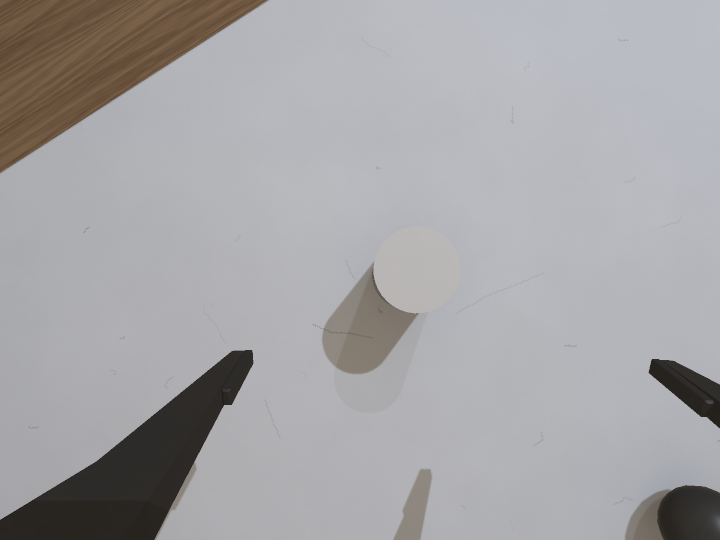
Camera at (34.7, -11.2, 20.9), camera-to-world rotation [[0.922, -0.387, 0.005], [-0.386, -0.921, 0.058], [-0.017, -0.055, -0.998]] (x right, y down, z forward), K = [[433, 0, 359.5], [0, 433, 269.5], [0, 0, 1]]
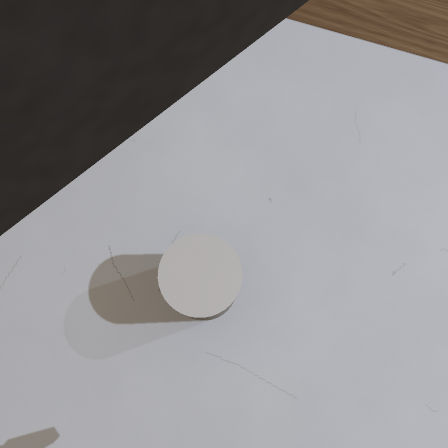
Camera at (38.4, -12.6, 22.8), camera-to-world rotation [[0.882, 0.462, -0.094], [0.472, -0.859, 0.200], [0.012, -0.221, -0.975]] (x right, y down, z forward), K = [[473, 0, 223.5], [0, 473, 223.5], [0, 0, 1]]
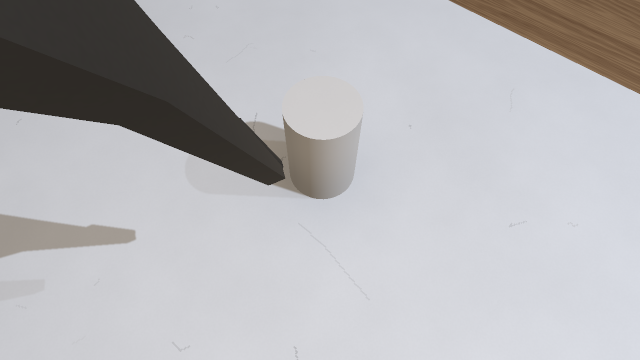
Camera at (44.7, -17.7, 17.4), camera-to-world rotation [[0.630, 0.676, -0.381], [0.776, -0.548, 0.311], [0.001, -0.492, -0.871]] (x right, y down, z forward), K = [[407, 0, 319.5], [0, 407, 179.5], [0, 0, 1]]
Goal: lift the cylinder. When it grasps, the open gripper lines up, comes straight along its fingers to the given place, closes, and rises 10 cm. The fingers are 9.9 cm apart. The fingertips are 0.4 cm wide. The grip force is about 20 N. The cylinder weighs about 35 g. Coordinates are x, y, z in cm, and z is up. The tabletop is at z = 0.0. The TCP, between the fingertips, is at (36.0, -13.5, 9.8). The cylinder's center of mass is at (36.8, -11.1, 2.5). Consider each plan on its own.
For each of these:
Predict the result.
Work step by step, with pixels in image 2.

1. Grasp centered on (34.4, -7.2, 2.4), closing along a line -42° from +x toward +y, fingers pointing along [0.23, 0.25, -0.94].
Open fingertips: (162, 86) and (234, 283)
Their height above the table: 2.4 cm
Way in: a finger hits the cylinder at (211, 288).
Answer: A finger hits the cylinder on the way in.

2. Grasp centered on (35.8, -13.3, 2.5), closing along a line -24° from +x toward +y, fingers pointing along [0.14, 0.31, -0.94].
Open fingertips: (89, 225) and (228, 415)
Their height above the table: 2.5 cm
Way in: clear.
Between the pads: nothing. They close 0.7 cm to the side of it.
Answer: The fingers miss it, and close on air.

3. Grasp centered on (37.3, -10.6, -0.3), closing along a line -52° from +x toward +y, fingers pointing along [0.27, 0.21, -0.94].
Open fingertips: (201, 186) and (236, 388)
Their height above the table: -0.3 cm
Way in: a finger hits the table at (231, 391).
Answer: A finger hits the table on the way in.
